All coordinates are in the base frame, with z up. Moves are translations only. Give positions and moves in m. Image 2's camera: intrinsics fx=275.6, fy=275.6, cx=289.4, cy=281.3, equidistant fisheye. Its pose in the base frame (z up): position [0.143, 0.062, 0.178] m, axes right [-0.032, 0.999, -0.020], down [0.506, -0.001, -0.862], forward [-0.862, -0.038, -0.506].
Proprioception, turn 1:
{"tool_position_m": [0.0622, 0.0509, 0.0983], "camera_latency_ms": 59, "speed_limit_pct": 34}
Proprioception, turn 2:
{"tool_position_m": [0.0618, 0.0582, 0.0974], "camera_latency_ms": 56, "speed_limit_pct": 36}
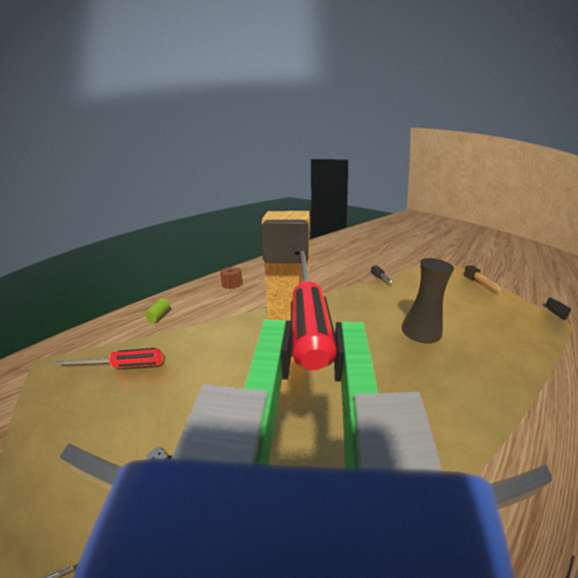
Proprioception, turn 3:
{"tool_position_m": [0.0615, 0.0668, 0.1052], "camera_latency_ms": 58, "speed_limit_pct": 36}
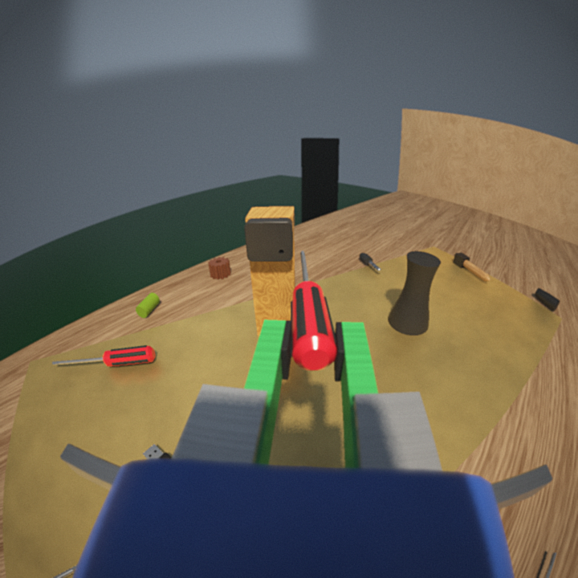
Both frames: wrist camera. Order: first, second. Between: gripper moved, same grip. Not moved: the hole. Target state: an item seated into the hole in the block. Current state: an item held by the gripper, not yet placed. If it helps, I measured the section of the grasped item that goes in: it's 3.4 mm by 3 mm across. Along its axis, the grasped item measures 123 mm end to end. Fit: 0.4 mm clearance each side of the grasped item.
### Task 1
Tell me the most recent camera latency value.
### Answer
58 ms
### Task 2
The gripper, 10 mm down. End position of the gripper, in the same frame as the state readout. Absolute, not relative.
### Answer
[0.0615, 0.0668, 0.0952]
